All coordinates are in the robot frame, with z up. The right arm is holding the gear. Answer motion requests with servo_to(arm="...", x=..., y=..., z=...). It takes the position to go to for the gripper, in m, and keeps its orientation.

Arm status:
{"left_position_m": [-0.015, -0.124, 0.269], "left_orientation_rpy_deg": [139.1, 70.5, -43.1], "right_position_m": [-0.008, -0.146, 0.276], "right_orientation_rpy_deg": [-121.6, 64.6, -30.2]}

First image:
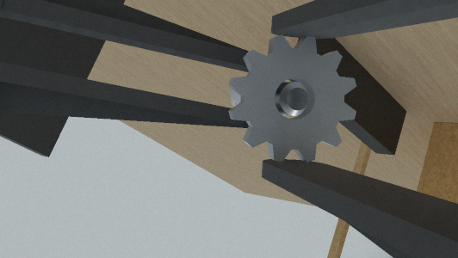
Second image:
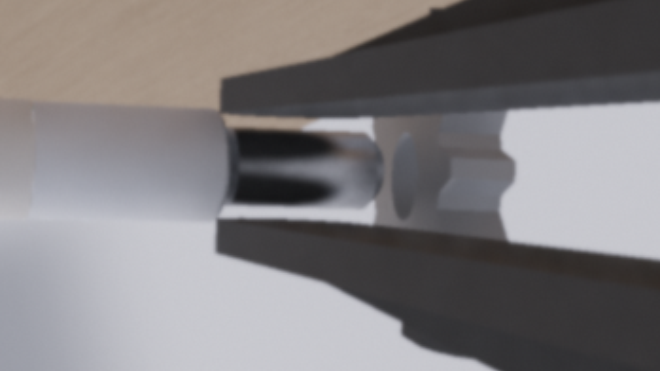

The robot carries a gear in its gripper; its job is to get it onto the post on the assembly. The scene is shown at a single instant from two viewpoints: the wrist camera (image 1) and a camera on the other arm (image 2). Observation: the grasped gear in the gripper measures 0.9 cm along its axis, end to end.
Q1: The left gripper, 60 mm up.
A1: servo_to(arm="left", x=-0.015, y=-0.124, z=0.329)

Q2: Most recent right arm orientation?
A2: [-121.6, 64.6, -30.2]
